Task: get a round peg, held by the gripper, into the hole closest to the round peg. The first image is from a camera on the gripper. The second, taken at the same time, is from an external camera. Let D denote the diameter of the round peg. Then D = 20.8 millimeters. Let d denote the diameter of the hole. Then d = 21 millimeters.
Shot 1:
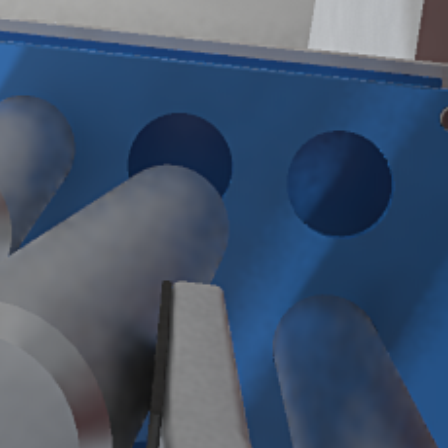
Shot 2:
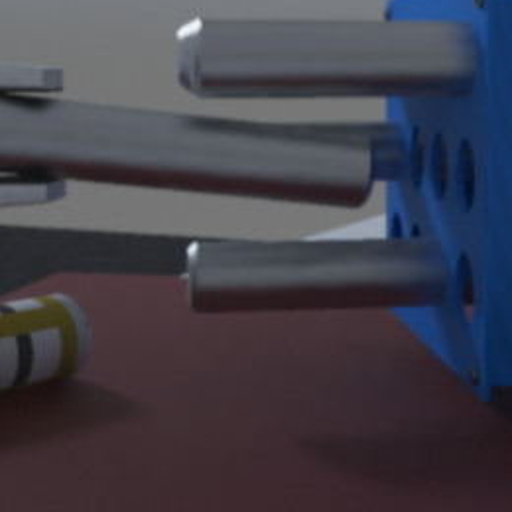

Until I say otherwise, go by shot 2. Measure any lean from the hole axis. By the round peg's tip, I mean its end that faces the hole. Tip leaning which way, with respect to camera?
Away from the camera.

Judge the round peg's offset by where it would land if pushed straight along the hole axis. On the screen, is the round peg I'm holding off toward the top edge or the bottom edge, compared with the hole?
top

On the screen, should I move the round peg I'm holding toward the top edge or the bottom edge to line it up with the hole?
bottom

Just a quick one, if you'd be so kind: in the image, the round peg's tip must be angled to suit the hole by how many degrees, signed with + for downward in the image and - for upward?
-7°

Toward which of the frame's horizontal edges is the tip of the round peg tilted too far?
Toward the bottom edge

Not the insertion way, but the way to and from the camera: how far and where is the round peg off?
5.7 mm too far from the camera

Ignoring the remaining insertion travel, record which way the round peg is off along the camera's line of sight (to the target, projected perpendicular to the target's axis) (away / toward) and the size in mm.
Away, 5.7 mm
